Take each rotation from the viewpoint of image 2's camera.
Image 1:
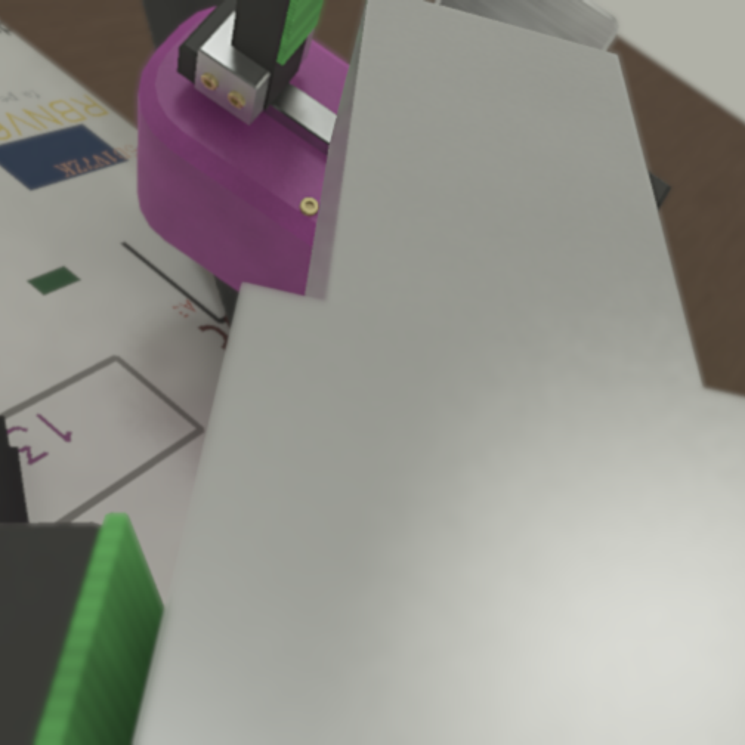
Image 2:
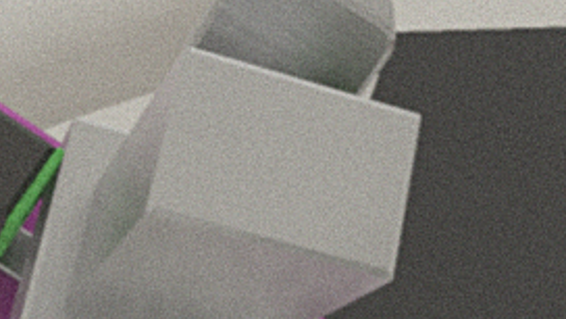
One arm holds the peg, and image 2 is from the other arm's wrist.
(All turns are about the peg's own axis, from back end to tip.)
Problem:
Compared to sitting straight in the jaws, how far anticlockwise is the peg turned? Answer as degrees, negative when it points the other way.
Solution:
19
